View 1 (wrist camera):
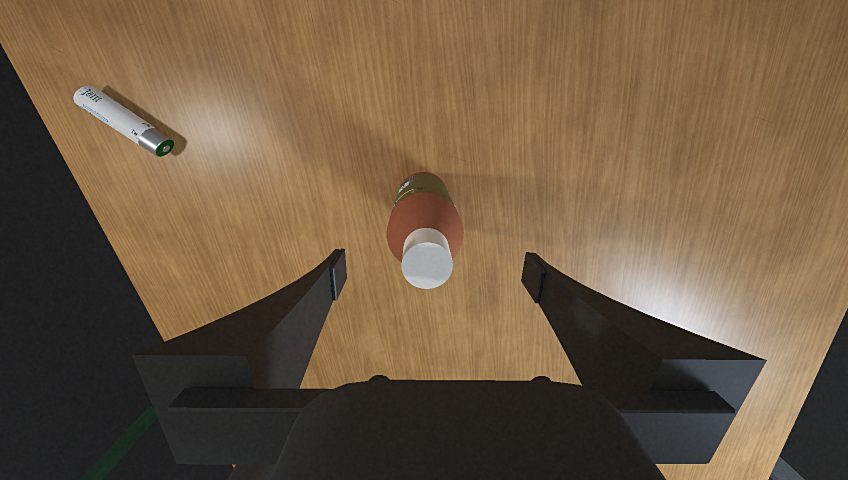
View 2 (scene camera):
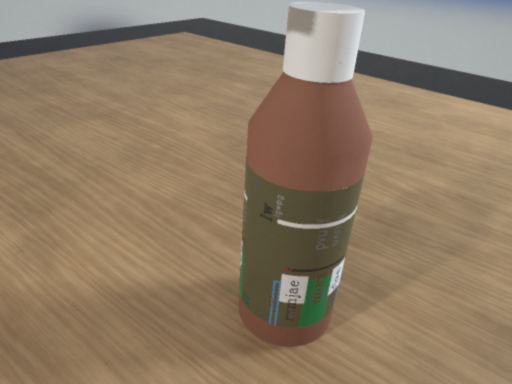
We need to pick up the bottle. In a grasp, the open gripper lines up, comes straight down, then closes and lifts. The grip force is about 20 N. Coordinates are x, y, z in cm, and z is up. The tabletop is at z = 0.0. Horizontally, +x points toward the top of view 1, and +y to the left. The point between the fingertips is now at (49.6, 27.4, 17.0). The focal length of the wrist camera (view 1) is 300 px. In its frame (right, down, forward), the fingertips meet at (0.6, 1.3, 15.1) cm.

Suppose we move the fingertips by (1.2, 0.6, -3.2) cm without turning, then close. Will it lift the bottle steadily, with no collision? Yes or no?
No

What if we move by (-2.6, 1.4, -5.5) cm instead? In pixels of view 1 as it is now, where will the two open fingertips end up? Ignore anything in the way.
(347, 263) and (473, 265)

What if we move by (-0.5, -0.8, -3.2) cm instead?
(372, 247) and (517, 249)

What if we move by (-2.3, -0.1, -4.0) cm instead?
(365, 268) and (501, 270)

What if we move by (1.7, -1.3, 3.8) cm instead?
(355, 267) and (597, 271)
